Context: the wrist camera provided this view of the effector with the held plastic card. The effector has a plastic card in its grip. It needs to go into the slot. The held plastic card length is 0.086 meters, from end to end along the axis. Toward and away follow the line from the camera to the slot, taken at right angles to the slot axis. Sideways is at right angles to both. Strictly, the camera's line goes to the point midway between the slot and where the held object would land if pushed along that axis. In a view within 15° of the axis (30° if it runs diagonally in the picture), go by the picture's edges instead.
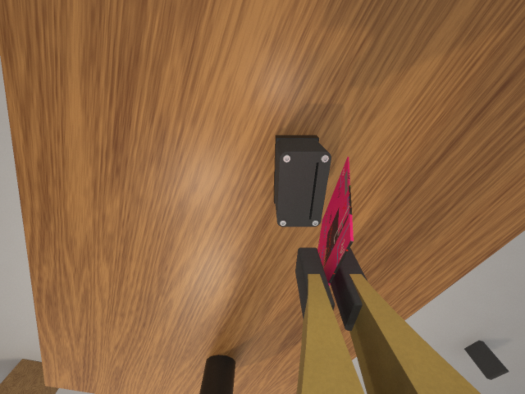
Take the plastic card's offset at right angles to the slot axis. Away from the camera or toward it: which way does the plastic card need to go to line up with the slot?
away
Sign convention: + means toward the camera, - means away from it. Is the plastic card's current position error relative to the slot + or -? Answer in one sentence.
The error is +.
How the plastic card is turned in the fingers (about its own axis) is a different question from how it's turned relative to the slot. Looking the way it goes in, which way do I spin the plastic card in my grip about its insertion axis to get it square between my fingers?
Counterclockwise
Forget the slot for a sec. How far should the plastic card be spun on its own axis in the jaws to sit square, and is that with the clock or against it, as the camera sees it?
9 degrees against the clock
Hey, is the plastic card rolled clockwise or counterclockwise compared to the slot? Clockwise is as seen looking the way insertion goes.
Clockwise
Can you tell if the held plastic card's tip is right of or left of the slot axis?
Right
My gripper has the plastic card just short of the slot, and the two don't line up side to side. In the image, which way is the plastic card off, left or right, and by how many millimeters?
Right, 14.5 mm
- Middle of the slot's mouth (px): (313, 193)
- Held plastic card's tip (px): (334, 191)
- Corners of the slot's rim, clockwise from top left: (316, 162), (318, 162), (311, 219), (308, 219)
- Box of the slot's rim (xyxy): [308, 162, 318, 219]
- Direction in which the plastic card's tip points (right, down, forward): [0.33, -0.47, 0.82]
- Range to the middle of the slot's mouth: 18.0 cm
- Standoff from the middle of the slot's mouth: 22.9 mm
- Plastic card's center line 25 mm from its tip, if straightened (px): (346, 209)
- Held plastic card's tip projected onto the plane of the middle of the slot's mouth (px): (325, 178)
